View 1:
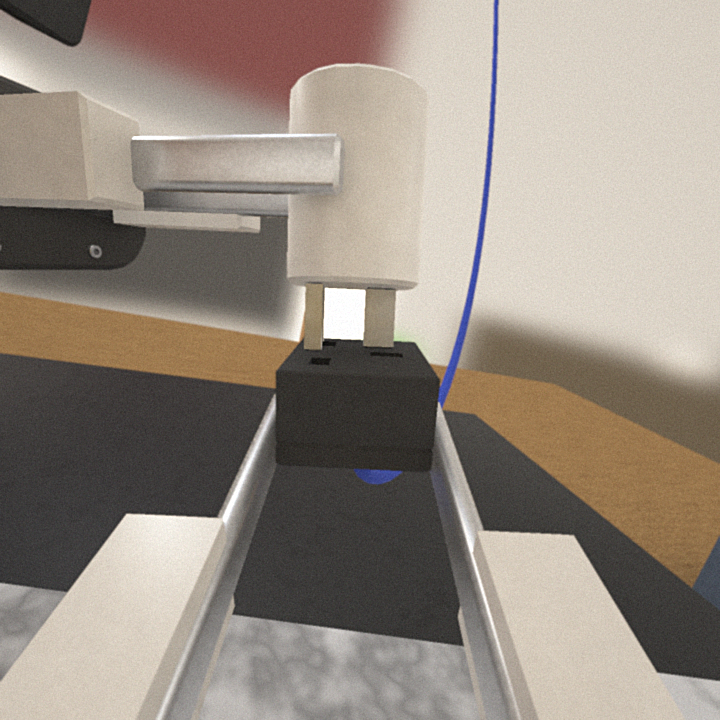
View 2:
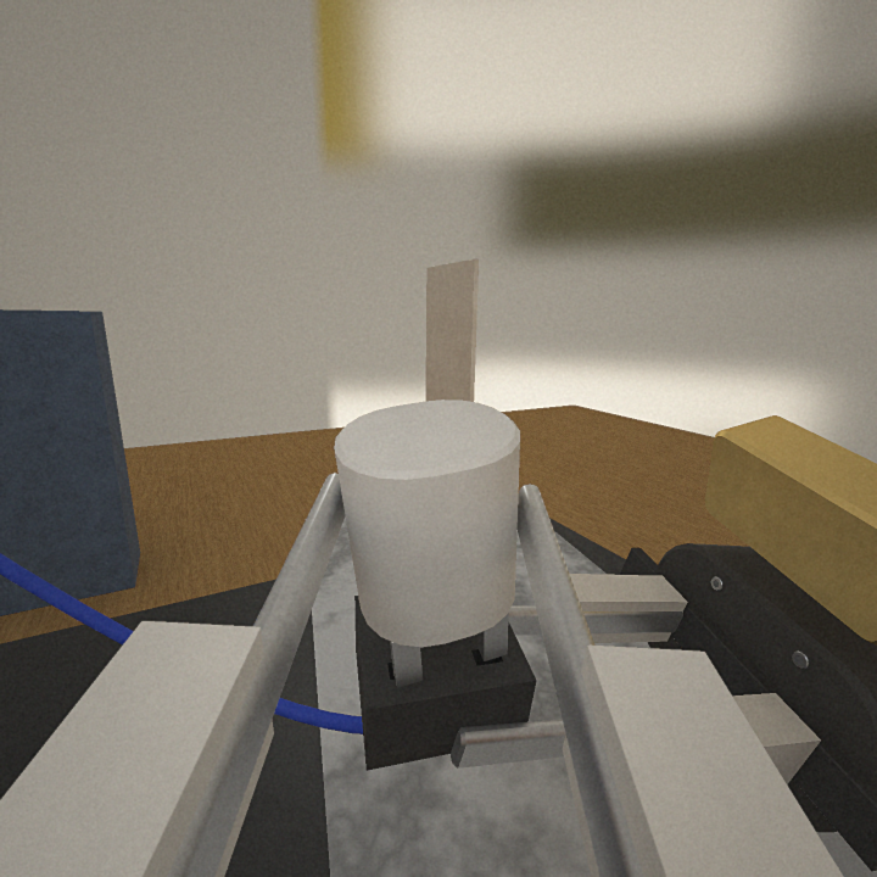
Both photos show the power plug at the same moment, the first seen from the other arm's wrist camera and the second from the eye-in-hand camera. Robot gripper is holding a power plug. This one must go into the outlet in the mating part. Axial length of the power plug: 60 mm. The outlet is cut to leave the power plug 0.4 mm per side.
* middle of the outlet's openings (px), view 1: [359, 353]
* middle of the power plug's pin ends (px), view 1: [350, 346]
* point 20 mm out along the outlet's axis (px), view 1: [362, 278]
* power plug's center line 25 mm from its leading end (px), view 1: [353, 252]
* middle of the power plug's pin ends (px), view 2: [440, 635]
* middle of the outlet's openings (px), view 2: [437, 633]
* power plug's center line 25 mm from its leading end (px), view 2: [435, 562]
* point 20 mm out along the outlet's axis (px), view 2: [442, 574]
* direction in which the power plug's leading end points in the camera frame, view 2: [0.05, 0.90, 0.44]
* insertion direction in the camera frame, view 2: [-0.06, 0.91, 0.41]
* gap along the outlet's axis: 2 mm
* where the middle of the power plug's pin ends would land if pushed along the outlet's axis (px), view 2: [439, 640]
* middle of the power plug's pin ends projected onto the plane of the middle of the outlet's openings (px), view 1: [350, 352]
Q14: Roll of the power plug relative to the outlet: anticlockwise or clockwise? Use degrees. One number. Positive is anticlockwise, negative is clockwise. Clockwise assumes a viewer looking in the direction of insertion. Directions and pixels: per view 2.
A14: +4.1
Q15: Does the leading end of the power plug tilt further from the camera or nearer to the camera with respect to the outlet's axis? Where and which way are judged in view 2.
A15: further
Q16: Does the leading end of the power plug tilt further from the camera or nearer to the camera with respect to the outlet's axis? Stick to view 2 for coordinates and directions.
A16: further
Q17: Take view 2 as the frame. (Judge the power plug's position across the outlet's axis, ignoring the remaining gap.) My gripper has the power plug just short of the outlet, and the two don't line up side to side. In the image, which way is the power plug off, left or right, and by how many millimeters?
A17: Right, 1 mm
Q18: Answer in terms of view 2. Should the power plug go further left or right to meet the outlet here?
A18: left
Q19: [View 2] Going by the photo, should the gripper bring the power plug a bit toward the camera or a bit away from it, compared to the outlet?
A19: A bit away from the camera, 2 mm.
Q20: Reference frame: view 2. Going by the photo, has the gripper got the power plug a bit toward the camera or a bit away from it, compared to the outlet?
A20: A bit toward the camera, 2 mm.
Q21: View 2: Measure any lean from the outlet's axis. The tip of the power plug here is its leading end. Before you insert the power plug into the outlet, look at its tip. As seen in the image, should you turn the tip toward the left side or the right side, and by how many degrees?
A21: The left side, 5.9 degrees
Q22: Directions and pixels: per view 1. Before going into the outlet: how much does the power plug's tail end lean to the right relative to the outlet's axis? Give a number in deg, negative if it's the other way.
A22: -0.4
